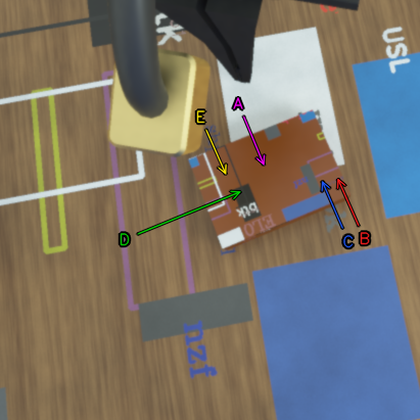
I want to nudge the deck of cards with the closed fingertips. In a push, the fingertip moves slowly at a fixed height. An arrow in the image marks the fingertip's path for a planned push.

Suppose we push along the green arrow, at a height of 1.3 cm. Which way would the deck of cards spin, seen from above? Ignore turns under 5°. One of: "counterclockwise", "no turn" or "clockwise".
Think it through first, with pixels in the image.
The push goes from (137, 233) to (239, 192).
In the image, it goes mostly right.
The center of mass is at (270, 179).
The push's line passes through the center of mass.
Pushing right, through the center of mass, slides it with almost no turn.
Answer: no turn
